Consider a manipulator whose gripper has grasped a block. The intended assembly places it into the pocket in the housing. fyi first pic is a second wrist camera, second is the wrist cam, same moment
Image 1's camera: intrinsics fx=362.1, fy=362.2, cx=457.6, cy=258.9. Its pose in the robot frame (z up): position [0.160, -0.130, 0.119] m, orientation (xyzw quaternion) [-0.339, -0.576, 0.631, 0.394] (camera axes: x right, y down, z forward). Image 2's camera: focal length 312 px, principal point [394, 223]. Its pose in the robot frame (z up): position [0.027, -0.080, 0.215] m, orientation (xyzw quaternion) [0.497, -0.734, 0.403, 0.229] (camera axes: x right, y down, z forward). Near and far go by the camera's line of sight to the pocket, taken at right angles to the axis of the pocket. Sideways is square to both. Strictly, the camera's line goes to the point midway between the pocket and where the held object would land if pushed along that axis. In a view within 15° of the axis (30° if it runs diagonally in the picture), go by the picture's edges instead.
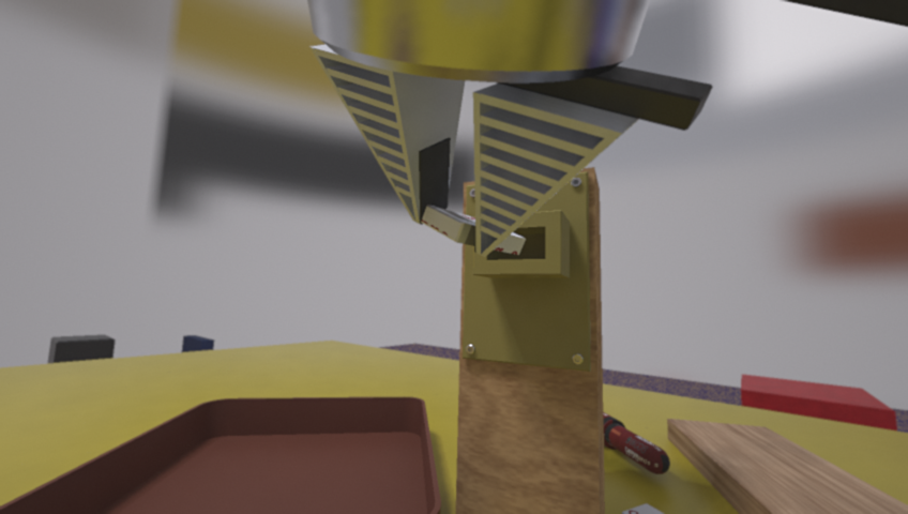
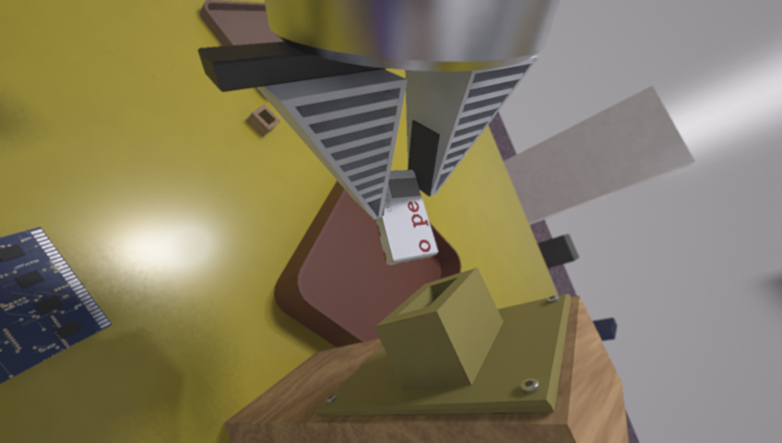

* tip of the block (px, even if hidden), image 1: [504, 238]
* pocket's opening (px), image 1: [515, 243]
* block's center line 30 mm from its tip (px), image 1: [456, 226]
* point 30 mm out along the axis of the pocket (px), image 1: [493, 232]
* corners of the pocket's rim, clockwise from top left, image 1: [486, 229], [545, 226], [545, 258], [486, 260]
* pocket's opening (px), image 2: [429, 294]
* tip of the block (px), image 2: [413, 259]
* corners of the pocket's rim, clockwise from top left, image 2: [397, 314], [429, 286], [457, 277], [429, 306]
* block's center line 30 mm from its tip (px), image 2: [394, 190]
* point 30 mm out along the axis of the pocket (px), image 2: [397, 225]
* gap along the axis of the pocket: 15.3 mm
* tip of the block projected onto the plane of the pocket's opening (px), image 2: [429, 294]
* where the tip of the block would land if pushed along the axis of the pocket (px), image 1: [515, 243]
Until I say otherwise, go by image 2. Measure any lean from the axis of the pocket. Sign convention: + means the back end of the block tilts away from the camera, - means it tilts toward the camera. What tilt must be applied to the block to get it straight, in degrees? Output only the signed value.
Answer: -14
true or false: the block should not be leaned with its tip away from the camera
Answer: false
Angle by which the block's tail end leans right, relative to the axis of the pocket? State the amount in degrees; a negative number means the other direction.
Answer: 10
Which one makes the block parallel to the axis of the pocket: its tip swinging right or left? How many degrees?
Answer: right, 10 degrees
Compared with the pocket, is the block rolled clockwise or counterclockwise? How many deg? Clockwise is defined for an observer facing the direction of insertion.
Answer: clockwise, 27 degrees
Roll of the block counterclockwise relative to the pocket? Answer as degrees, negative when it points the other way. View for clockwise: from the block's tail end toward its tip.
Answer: -27
